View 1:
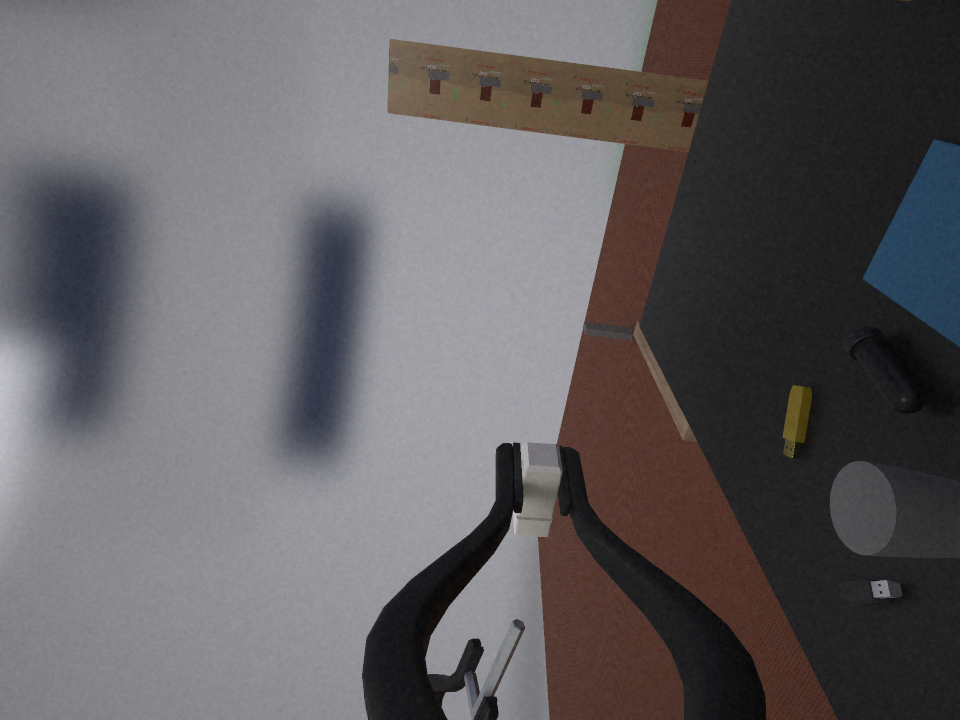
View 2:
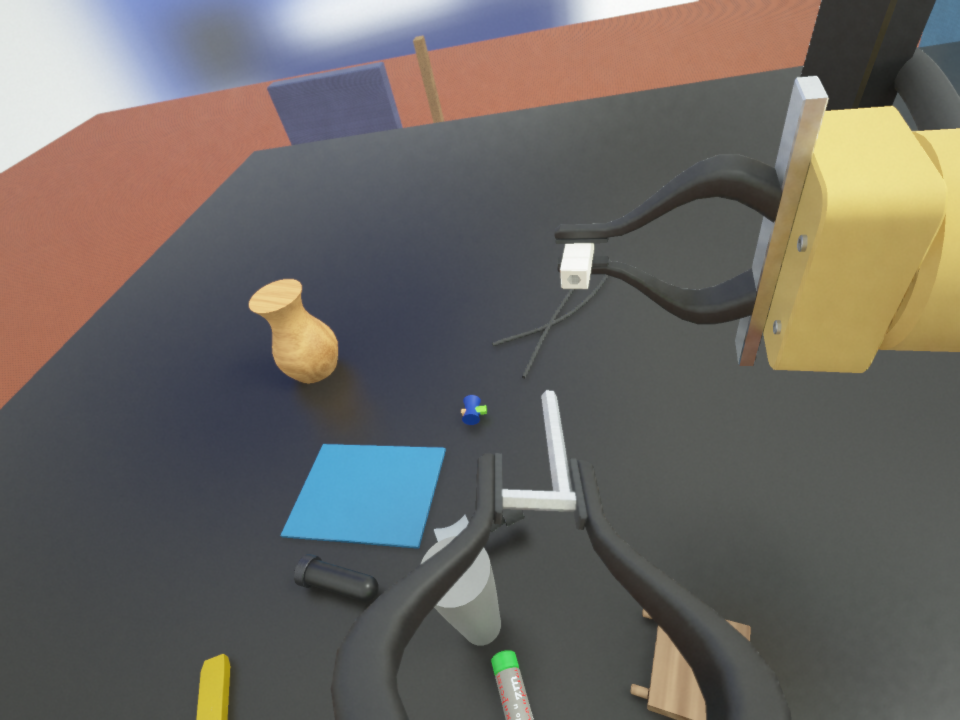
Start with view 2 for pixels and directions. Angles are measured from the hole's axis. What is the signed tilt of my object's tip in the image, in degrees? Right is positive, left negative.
-11°
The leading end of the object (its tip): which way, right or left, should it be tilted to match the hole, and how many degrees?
Right, 11°
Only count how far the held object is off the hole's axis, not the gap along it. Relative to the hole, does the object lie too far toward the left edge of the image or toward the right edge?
It lies too far toward the left edge.
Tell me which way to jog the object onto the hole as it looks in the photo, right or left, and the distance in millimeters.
Right, 1.2 millimeters
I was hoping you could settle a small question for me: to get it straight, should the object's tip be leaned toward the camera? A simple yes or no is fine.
Yes
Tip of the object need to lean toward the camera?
Yes
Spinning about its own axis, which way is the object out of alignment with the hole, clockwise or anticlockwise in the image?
It's out clockwise.
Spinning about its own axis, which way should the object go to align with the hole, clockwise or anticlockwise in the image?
It should go anticlockwise.
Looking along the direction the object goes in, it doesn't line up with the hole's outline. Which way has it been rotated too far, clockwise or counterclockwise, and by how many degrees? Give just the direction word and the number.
clockwise 10
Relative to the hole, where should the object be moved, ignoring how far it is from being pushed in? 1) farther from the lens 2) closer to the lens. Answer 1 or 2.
2
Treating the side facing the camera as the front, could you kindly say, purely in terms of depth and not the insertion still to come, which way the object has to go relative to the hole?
Toward the front
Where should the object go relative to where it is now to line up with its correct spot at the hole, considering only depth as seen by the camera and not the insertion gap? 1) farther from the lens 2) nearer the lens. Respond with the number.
2
